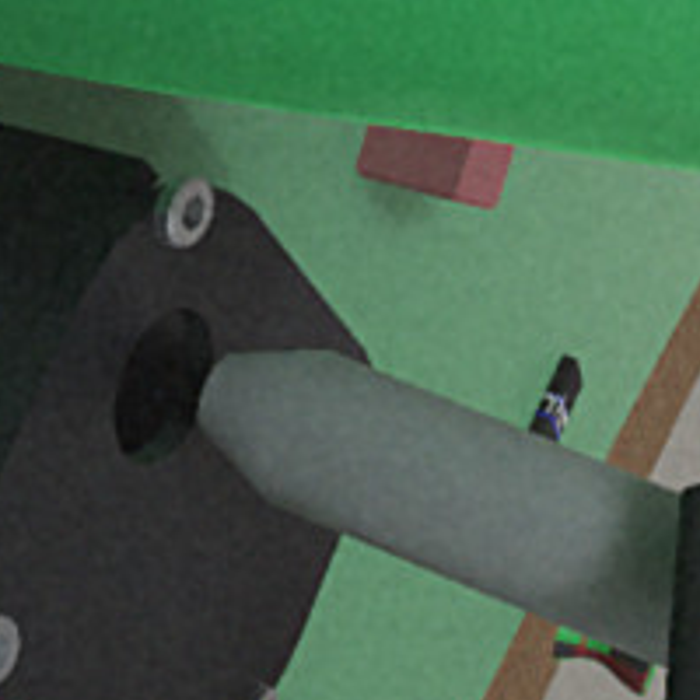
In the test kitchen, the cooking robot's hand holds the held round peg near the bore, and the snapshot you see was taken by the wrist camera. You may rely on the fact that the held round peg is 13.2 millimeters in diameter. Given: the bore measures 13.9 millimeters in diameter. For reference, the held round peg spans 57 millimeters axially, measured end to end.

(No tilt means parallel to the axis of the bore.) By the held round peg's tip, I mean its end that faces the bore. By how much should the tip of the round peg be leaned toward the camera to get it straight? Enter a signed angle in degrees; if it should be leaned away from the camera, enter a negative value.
-7°

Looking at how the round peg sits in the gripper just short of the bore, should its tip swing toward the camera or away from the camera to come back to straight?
Its tip should swing 7° away from the camera.

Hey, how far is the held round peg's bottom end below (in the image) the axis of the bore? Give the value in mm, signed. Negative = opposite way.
-1.2

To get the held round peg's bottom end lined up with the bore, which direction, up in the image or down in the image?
Down

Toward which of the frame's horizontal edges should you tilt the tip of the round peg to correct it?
Toward the bottom edge

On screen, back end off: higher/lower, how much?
Lower, 3°
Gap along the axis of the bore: 5.5 mm
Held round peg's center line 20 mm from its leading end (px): (431, 481)
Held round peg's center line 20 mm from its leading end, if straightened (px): (427, 467)
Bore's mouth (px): (165, 387)
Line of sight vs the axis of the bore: 56°
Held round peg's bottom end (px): (220, 392)
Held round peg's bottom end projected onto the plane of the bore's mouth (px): (170, 374)
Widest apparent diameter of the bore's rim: 164 px
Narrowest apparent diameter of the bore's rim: 88 px
